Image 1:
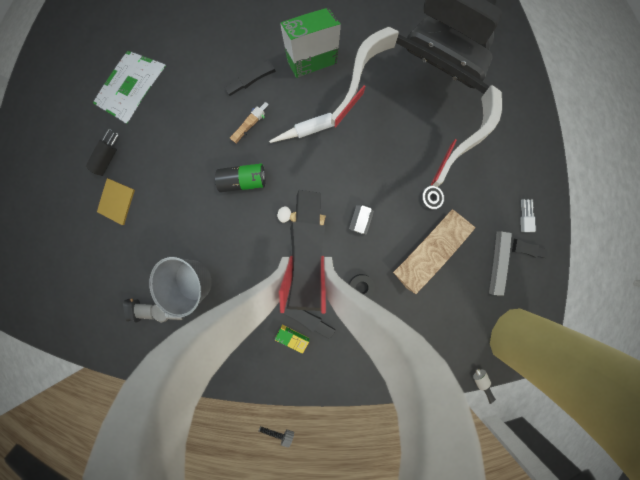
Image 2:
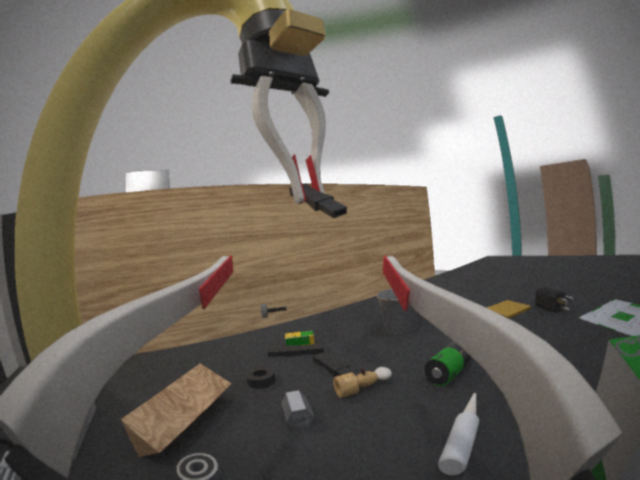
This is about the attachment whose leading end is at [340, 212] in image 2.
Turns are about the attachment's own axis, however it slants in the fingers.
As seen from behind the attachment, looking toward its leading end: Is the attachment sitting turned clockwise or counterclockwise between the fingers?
Clockwise
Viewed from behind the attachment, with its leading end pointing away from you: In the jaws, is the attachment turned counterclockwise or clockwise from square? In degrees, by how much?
Clockwise, 15°
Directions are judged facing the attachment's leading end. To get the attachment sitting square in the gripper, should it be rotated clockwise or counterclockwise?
Clockwise
